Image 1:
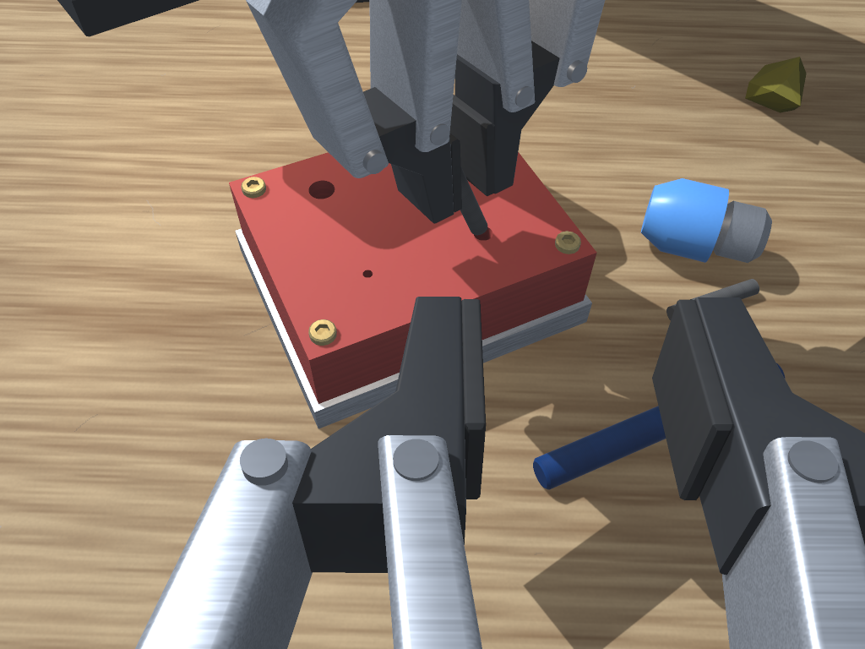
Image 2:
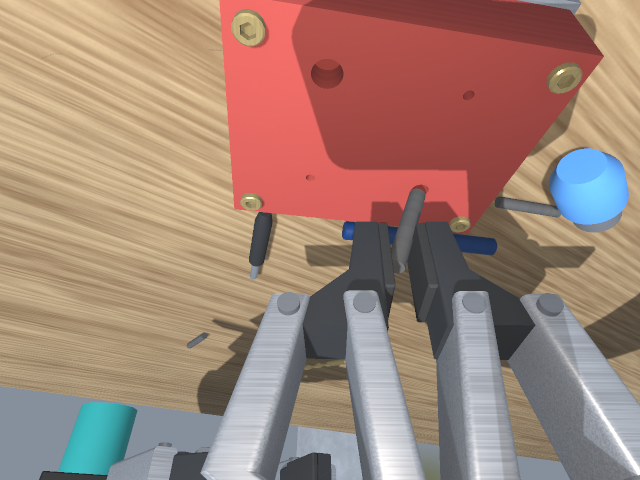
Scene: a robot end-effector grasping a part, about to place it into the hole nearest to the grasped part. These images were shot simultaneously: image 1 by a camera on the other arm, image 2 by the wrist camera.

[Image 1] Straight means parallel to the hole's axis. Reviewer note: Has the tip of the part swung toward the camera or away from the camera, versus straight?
The tip has swung 7° away from the camera.
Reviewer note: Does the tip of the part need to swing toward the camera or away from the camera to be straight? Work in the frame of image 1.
The tip needs to swing 7° toward the camera.
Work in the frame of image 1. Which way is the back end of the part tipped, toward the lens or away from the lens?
Toward the lens
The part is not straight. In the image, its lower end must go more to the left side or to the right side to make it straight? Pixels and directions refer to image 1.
left
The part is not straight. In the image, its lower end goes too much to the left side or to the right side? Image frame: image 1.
right
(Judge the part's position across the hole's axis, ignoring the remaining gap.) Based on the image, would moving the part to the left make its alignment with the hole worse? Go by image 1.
Yes
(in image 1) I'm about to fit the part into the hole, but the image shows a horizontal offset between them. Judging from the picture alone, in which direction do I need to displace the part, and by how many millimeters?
Right, 1.2 mm.
